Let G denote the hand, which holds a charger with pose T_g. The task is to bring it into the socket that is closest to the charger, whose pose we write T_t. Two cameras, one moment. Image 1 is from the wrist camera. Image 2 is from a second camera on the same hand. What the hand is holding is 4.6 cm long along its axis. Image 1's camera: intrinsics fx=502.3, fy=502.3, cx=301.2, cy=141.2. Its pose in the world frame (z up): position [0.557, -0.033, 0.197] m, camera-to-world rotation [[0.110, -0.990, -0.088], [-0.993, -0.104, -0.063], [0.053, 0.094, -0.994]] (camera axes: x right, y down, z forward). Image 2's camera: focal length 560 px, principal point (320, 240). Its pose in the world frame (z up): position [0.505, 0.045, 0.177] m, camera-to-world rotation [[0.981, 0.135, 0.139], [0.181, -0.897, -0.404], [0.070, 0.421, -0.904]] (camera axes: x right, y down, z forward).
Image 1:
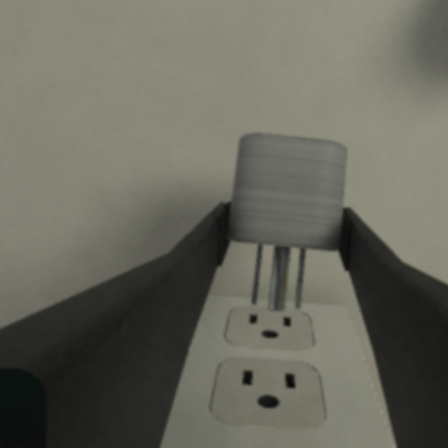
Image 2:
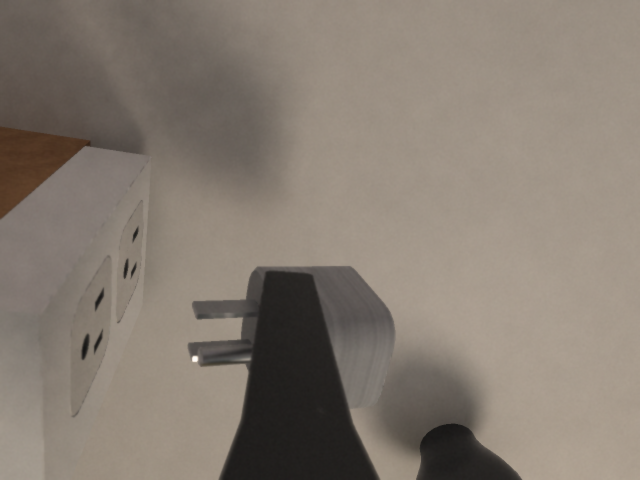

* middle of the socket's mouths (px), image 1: (268, 389)
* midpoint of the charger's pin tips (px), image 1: (275, 308)
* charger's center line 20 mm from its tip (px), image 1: (283, 236)
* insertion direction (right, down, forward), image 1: [-0.11, 0.99, 0.09]
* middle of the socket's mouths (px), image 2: (92, 332)
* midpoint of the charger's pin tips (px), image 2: (194, 343)
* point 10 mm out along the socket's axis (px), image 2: (135, 337)
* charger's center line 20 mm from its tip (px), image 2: (271, 338)
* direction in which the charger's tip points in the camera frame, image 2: [-0.92, -0.01, -0.40]
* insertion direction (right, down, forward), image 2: [-0.98, -0.14, -0.14]
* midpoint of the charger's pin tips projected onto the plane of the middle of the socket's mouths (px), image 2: (92, 331)
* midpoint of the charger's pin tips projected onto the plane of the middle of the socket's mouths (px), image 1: (266, 390)
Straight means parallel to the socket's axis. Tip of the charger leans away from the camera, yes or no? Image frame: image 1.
No
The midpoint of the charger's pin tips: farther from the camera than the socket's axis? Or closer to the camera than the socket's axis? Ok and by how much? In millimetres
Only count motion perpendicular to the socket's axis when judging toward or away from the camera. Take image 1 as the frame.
0.6 mm closer
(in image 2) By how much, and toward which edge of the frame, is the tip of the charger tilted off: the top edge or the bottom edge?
9° toward the bottom edge
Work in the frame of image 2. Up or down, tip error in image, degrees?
Down 9°
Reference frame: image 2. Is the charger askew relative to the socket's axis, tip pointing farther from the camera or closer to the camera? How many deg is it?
14° closer
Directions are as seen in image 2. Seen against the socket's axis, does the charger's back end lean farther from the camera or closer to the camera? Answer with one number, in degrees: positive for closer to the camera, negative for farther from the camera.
-14
